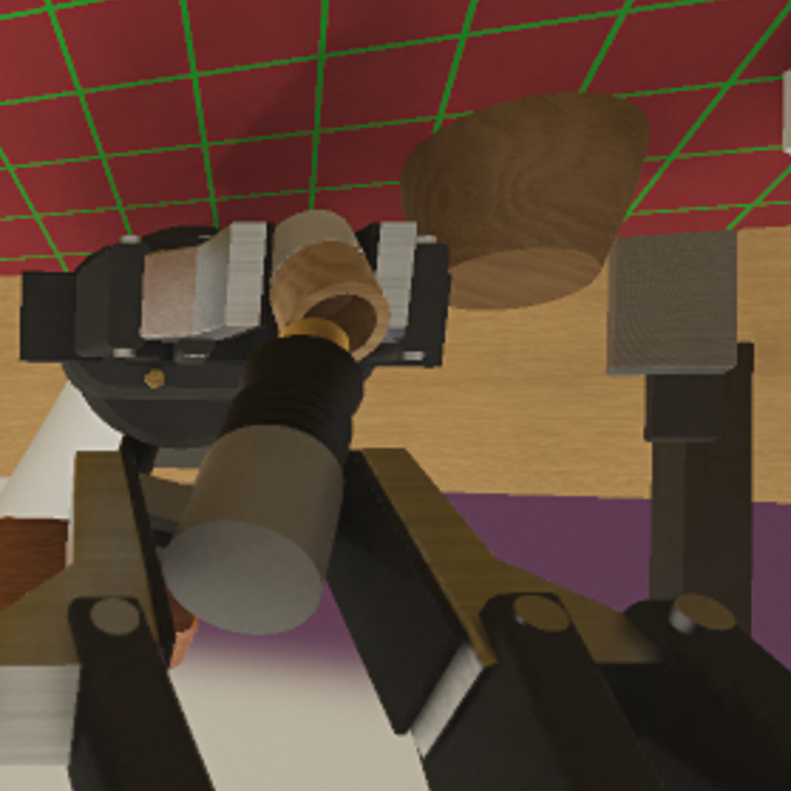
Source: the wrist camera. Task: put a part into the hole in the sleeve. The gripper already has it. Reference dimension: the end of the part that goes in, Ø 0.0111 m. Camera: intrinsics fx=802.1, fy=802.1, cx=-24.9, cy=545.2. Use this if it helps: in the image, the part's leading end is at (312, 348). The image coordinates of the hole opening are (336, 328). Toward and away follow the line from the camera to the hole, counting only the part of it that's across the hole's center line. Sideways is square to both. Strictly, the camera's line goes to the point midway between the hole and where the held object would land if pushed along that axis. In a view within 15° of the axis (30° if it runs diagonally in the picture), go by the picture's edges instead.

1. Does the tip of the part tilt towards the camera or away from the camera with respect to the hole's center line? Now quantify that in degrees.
away, 13 degrees
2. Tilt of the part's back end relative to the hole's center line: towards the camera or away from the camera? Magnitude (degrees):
towards, 13 degrees
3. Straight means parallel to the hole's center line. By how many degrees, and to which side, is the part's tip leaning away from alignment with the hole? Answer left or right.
16 degrees, right
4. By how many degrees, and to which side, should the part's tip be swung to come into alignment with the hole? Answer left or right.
16 degrees, left
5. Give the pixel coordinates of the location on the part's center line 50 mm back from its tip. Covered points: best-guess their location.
(246, 554)
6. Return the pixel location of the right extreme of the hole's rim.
(375, 311)
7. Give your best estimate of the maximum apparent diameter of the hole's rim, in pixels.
85 px
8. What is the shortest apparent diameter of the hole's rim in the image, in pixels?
61 px
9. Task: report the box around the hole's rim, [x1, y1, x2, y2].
[296, 294, 376, 360]
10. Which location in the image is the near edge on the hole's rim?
(325, 298)
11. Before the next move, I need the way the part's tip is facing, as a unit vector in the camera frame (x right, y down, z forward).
[0.42, -0.65, 0.63]
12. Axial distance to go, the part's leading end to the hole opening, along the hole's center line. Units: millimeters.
2.0 mm
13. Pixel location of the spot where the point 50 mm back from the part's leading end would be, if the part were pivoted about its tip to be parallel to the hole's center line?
(398, 589)
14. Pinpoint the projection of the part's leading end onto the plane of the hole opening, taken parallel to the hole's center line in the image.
(309, 341)
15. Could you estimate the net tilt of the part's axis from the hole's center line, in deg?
20 degrees
